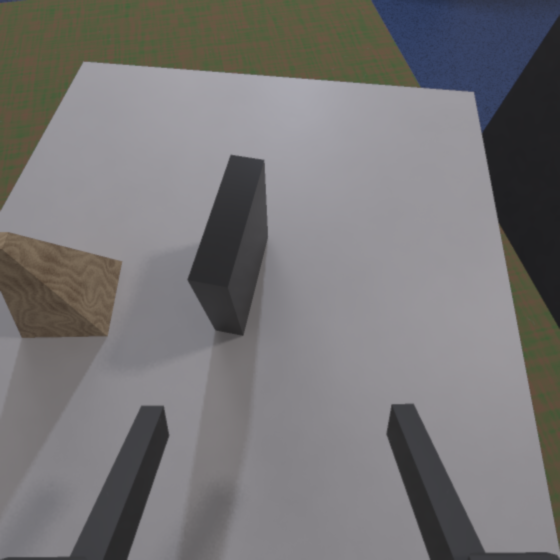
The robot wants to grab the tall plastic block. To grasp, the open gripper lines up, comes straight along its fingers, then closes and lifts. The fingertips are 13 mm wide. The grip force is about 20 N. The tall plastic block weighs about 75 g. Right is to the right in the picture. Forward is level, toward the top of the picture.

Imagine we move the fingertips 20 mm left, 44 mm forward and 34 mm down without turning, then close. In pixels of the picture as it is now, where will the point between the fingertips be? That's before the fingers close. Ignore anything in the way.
(234, 320)

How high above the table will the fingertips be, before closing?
44 mm

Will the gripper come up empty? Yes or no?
Yes
